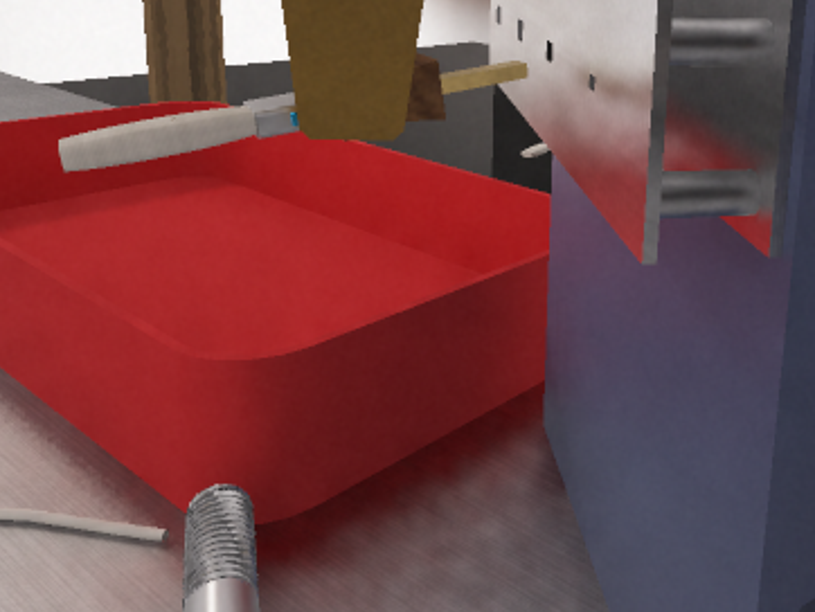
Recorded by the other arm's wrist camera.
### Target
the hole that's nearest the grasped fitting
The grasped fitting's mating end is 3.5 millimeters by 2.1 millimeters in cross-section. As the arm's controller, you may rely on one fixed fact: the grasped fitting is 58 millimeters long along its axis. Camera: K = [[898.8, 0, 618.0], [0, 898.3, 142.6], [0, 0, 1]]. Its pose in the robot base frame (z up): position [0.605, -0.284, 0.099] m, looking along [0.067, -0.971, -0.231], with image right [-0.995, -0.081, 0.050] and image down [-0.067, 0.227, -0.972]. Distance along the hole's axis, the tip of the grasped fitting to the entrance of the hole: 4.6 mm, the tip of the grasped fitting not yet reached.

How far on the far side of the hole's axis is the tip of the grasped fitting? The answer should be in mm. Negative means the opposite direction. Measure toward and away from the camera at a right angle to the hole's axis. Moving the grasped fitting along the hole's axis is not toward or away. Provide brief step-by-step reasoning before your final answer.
Tip at (522,68), hole at (549,51)
Gap along the axis ≈ 4.6 mm
Pushed straight in, it lands at (553,68)
Its miss has a component of 4.4 px to the near side
Scale that way ≈ 1.35 px/mm
Offset = 4.4 / 1.35 = 3.3 mm
So: -3.3
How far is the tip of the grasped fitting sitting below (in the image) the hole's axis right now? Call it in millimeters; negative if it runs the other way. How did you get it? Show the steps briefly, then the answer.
Tip at (522,68), hole at (549,51)
Gap along the axis ≈ 4.6 mm
Pushed straight in, it lands at (553,68)
Its miss has a component of 17.4 px toward the bottom of the picture
Scale that way ≈ 6.83 px/mm
Offset = 17.4 / 6.83 = 2.5 mm
So: 2.5
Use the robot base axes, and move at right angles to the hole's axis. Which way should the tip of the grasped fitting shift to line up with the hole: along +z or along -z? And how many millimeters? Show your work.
Move toward the bottom of the picture ≈ -2.5 mm, along [-0.05, 0.14, -0.99]
Move to the far side ≈ 3.2 mm, along [0.34, -0.93, -0.15]
z: -2.5 × -0.99 + 3.2 × -0.15 = 2.0 mm
So: +z, 2.0 mm
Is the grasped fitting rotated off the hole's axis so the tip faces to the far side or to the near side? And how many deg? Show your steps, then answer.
If it were straight, the grasped fitting would be seen about 80° from end-on
It's seen about 66° from end-on
Its tail end leans 80 - 66 = 14° to the near side, so its tip points to the far side
So: Far side, 14°
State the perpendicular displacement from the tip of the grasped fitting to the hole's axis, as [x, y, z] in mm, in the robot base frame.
[1.2, -3.4, 2.0]
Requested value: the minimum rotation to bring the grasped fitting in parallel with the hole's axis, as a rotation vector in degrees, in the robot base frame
[3, -7, -16]
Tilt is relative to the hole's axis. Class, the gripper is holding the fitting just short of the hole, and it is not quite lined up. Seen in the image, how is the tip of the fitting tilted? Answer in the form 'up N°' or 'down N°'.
up 10°
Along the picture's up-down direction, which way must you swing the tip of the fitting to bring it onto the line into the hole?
Downward
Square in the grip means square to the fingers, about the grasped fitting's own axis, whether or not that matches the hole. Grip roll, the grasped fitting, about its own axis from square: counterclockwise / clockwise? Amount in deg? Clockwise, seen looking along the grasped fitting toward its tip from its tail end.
Unclear from this view: somewhere between 26° clockwise and 17° counterclockwise. I'd look again from closer, or from another side.
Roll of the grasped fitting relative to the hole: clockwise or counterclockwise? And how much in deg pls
Can't tell exactly from this view: probably between 18° clockwise and 25° counterclockwise. A closer look or another angle would help.
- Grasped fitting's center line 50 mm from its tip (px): (137,141)
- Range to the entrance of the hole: 13.5 cm
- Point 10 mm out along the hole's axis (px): (481,50)
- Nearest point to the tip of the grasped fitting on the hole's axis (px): (518,51)
